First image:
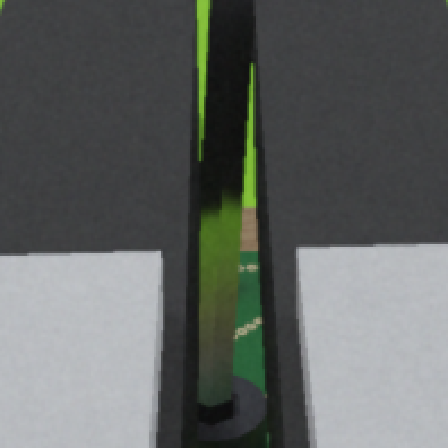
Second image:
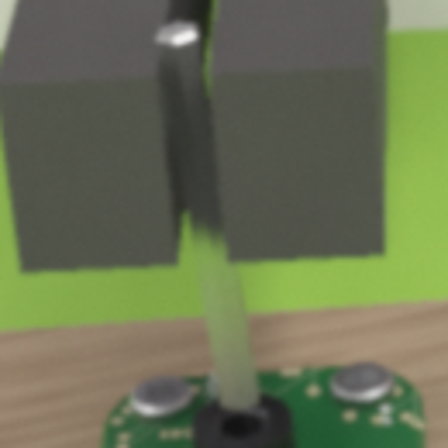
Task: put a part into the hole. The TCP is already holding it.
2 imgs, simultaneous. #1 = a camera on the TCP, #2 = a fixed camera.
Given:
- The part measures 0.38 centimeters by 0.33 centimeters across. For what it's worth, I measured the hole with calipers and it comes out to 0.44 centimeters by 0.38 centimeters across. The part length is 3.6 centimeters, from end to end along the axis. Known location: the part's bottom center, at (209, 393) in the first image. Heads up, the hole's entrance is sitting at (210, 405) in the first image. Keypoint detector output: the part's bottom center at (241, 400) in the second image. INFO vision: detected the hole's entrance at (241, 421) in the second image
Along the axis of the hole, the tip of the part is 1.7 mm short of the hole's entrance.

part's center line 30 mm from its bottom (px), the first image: (229, 46)
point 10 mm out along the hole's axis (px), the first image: (210, 293)
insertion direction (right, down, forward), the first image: [-0.01, 0.96, 0.28]
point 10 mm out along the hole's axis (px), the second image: (229, 326)
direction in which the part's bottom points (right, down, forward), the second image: [0.12, 0.90, 0.42]
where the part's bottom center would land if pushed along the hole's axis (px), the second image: (242, 416)
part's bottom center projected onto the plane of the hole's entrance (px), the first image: (209, 411)
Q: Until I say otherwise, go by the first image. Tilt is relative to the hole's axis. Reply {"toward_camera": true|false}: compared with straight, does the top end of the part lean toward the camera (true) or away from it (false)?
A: {"toward_camera": true}
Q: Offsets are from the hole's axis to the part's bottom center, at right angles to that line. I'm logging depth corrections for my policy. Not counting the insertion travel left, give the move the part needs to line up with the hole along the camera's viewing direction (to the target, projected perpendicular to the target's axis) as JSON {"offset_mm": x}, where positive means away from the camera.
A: {"offset_mm": 0.8}
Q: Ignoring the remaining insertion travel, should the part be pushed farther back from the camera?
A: Yes.
